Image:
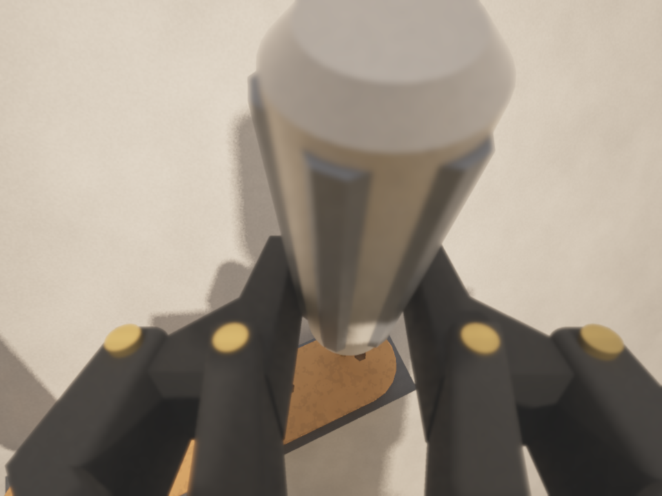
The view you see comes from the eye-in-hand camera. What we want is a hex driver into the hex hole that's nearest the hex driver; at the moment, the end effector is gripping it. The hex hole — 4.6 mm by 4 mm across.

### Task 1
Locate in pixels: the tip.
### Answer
(342, 352)
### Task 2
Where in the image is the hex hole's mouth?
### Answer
(360, 354)
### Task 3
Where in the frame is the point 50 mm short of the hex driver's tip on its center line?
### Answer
(349, 308)
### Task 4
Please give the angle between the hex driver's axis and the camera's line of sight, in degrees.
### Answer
12 degrees
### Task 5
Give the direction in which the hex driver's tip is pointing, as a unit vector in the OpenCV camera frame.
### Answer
[0.00, 0.47, 0.88]
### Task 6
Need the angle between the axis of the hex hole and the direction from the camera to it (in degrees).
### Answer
10 degrees
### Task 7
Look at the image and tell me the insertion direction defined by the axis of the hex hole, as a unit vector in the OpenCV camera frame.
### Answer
[0.04, 0.45, 0.89]
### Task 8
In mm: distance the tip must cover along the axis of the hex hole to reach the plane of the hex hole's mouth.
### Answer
Unclear from nearly end-on: roughly 0 to 7 mm. A side view would help.
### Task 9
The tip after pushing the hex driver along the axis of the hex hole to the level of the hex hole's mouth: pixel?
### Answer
(343, 352)
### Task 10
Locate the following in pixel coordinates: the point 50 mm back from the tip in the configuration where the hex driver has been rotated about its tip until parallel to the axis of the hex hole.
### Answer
(340, 311)
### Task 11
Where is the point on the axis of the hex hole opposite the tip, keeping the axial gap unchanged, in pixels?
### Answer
(360, 354)
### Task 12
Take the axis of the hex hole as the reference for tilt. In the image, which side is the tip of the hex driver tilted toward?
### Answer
Left
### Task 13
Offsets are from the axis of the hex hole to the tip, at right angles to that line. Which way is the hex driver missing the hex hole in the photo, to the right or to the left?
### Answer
It's missing it to the left.
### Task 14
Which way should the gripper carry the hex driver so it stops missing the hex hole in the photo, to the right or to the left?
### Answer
It should carry it to the right.
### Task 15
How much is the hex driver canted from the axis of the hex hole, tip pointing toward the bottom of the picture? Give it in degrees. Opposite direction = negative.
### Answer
1
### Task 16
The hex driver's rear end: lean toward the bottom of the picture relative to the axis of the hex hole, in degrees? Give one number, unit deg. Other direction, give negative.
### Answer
-1
